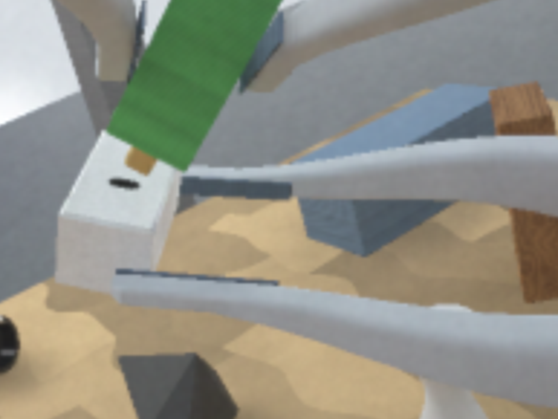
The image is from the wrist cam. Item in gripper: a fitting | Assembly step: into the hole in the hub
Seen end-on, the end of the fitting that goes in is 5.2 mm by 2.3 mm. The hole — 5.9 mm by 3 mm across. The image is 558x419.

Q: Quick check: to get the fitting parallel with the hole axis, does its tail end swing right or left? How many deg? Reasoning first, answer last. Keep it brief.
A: Leading end at [136, 168]
30 mm back along its center line: [212, 24]
If it were straight, that would be at [153, 6]
The difference has a component of 60.4 px right
At about 6.37 px/mm, that's 60.4 / 6.37 = 9.5 mm
Its tail end leans asin(9.5 / 30) = 18° that way, so its leading end points left
Answer: 18° left
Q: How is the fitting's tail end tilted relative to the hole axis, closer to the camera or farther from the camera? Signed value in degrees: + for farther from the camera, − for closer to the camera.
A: -2
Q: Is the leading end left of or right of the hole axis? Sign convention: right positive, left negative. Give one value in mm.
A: 1.9
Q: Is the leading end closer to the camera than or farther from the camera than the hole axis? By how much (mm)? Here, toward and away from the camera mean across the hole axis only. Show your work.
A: Leading end at [136, 168], hole at [124, 183]
Gap along the axis ≈ 9.3 mm
Pushed straight in, it lands at [131, 211]
Its miss has a component of 27.3 px closer to the camera
Scale that way ≈ 3.02 px/mm
Offset = 27.3 / 3.02 = 9.0 mm
Answer: 9.0 mm closer
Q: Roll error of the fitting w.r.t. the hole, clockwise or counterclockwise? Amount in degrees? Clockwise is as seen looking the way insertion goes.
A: Unclear from this view: somewhere between 8° clockwise and 38° counterclockwise. I'd look again from closer, or from another side.
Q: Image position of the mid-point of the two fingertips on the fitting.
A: [185, 76]
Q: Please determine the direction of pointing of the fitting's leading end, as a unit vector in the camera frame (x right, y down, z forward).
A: [-0.39, 0.74, 0.55]
